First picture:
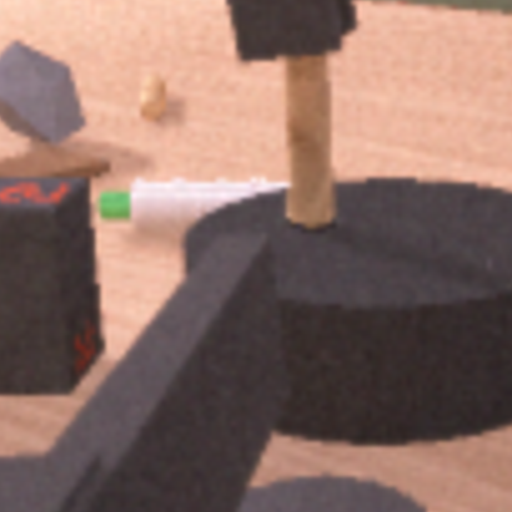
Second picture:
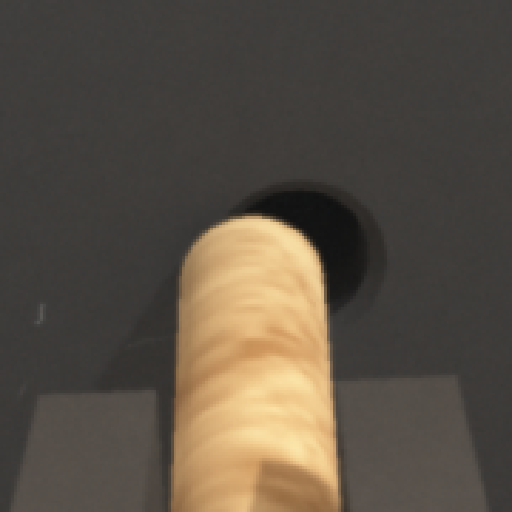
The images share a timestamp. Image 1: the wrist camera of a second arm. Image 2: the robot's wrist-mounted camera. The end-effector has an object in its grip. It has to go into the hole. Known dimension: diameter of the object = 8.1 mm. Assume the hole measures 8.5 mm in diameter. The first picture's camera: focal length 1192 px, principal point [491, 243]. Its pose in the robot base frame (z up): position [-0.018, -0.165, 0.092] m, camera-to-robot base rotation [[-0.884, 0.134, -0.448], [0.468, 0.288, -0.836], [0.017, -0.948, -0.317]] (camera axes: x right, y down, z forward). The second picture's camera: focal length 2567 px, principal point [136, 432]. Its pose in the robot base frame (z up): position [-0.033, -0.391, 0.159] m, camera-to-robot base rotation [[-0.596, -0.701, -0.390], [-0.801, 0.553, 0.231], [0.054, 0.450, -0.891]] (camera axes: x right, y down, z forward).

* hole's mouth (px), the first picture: [315, 221]
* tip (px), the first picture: [312, 220]
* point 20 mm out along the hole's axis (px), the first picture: [312, 116]
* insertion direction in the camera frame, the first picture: [-0.02, 0.95, 0.32]
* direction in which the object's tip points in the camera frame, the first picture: [-0.03, 0.92, 0.40]
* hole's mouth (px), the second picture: [297, 264]
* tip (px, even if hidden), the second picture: [251, 277]
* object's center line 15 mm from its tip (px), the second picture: [253, 397]
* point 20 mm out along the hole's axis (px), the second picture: [340, 419]
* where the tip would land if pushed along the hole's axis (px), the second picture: [249, 269]
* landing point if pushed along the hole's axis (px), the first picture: [312, 226]

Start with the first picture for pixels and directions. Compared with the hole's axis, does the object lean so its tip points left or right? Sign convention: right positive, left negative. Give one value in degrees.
0

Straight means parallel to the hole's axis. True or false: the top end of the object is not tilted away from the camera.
True

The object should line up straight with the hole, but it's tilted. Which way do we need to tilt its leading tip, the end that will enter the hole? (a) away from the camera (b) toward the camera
b

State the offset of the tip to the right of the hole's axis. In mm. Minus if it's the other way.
-0.6

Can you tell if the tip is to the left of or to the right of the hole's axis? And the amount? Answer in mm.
0.6 mm left

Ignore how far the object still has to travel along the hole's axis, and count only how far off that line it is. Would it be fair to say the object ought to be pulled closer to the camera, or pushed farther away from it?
pushed

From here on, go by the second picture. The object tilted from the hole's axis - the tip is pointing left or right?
right

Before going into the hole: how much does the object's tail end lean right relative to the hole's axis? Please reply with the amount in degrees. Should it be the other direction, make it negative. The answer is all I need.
-5
